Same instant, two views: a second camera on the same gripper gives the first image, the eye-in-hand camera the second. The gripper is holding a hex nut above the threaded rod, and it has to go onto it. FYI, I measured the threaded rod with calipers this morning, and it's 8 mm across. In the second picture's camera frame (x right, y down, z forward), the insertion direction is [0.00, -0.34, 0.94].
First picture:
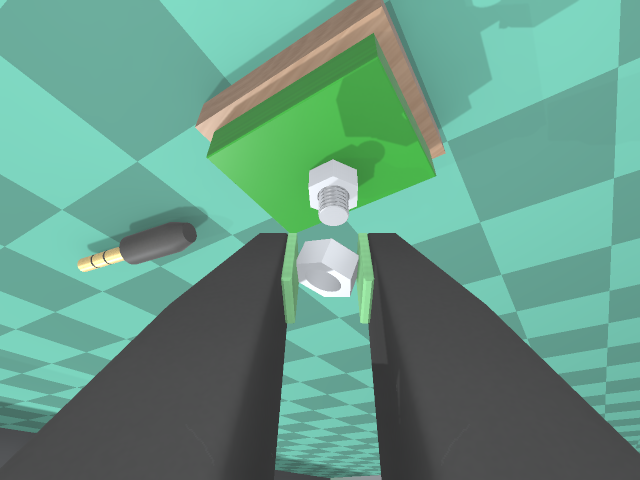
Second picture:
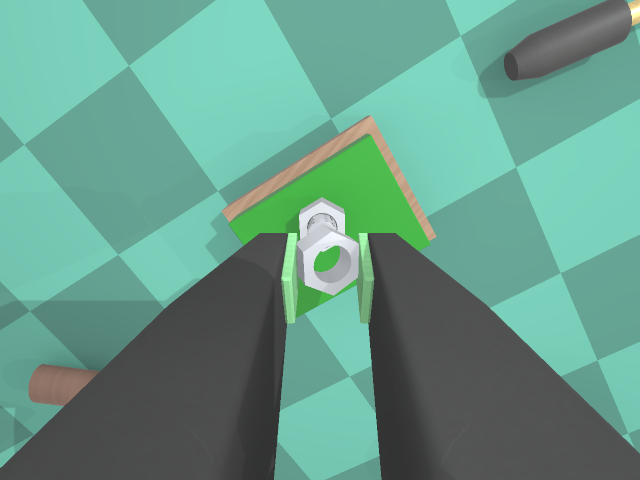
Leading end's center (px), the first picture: (332, 256)
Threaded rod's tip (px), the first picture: (333, 216)
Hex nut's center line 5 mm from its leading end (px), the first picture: (325, 274)
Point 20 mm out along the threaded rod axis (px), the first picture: (334, 284)
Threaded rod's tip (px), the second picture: (321, 235)
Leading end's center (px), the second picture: (322, 254)
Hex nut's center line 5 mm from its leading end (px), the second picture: (330, 261)
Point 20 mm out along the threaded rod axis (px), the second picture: (320, 264)
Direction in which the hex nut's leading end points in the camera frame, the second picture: [-0.33, -0.29, 0.90]
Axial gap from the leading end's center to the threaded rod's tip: 13.0 mm
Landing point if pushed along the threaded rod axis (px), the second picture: (323, 237)
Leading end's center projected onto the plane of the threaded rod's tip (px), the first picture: (332, 215)

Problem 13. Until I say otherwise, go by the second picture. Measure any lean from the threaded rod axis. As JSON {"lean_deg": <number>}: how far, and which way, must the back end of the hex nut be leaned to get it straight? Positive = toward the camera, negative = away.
{"lean_deg": -2.5}

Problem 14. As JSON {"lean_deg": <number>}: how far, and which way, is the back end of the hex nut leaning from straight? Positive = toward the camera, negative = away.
{"lean_deg": 2.5}

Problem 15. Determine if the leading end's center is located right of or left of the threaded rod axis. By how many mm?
0.4 mm right

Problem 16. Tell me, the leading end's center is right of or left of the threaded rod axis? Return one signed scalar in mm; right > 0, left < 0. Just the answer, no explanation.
0.4
